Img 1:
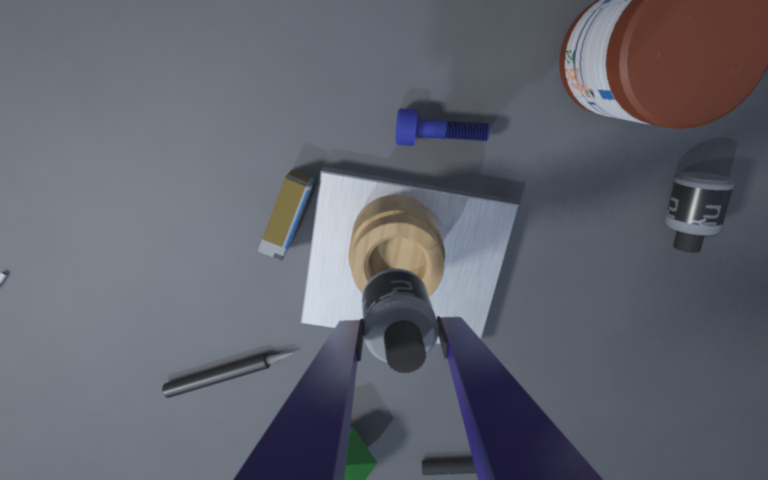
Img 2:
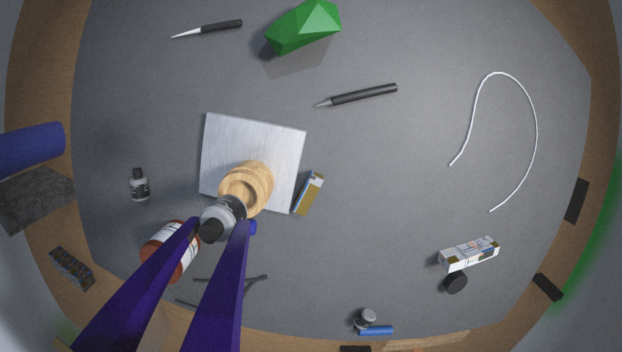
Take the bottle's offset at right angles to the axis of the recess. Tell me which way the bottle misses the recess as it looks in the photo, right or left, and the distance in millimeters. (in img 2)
Right, 2.4 millimeters
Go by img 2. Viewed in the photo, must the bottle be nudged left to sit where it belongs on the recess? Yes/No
Yes
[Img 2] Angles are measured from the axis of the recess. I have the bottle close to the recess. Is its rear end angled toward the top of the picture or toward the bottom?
Top
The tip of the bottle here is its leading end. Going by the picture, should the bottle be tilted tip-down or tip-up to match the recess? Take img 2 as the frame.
tip-up
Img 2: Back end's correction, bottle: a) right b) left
a
